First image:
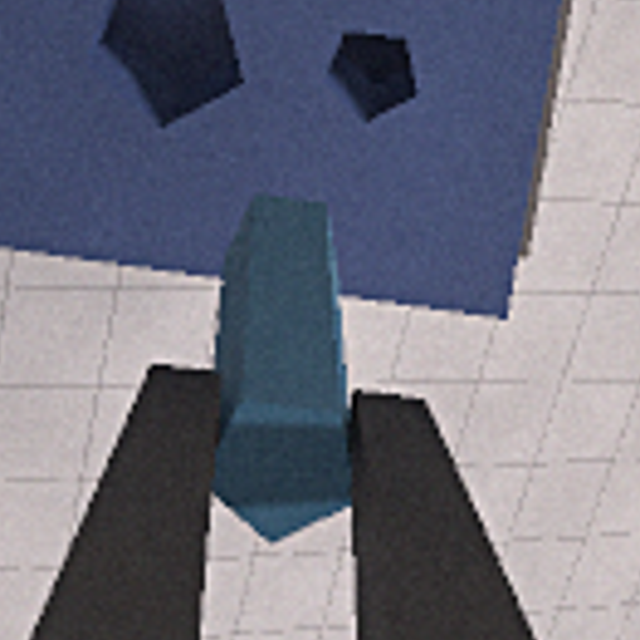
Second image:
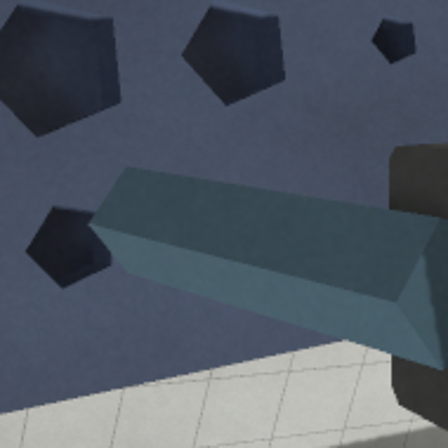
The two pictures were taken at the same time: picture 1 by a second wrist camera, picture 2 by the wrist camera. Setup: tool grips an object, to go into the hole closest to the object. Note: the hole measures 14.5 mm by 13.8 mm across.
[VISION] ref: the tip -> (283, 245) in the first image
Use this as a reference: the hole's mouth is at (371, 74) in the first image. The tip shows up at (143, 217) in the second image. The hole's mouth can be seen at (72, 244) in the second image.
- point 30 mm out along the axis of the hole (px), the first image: (347, 159)
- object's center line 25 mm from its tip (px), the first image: (283, 312)
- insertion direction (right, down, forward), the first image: [0.16, -0.54, 0.82]
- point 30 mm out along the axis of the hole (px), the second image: (111, 248)
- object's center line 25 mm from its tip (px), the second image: (236, 239)
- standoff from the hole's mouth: 55.0 mm
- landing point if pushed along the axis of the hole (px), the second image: (64, 217)
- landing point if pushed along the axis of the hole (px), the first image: (338, 75)

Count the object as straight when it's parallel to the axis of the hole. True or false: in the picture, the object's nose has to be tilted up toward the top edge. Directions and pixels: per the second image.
False

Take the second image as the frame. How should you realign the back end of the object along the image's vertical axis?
Tilt it up

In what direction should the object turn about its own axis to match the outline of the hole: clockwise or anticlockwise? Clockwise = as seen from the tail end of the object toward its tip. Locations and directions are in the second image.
anticlockwise

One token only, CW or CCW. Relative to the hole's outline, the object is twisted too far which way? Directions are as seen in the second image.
CW

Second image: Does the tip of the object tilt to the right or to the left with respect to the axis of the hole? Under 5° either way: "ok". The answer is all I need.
left

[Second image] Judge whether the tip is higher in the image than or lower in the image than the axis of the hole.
higher

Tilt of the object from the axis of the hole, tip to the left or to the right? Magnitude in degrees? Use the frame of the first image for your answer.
5° left

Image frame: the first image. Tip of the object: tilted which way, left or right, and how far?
5° to the left
